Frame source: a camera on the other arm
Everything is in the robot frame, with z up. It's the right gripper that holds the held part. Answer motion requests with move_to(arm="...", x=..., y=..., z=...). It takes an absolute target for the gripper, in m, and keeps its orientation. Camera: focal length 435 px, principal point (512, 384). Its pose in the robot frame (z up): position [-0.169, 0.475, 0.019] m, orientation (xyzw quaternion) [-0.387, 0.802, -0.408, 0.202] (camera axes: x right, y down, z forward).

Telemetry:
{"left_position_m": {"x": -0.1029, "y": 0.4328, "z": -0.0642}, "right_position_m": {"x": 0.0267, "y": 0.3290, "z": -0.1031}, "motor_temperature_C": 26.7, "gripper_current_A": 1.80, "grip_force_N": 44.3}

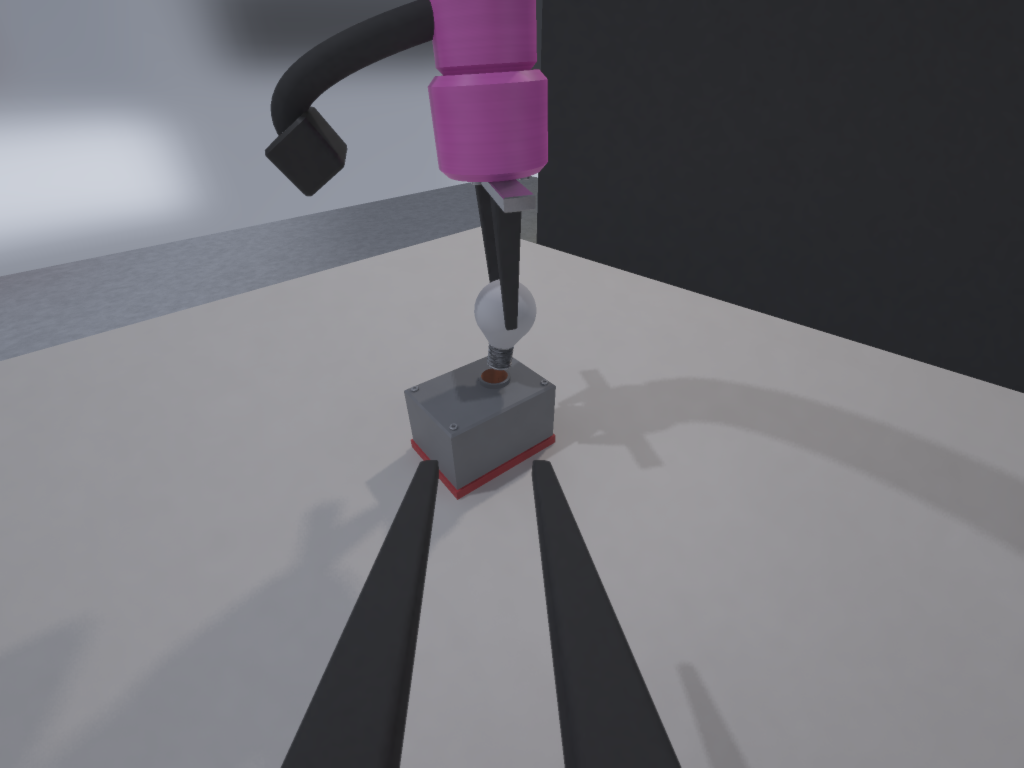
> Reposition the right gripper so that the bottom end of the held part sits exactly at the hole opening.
move_to(arm="right", x=0.0269, y=0.3332, z=-0.1109)
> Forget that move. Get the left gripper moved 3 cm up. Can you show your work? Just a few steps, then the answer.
Now at {"x": -0.1029, "y": 0.4328, "z": -0.0642}
Move by {"x": 0.0000, "y": 0.0000, "z": 0.0300}
x: -0.1029 + 0.0000 = -0.1029
y: 0.4328 + 0.0000 = 0.4328
z: -0.0642 + 0.0300 = -0.0342
So: move_to(arm="left", x=-0.1029, y=0.4328, z=-0.0342)
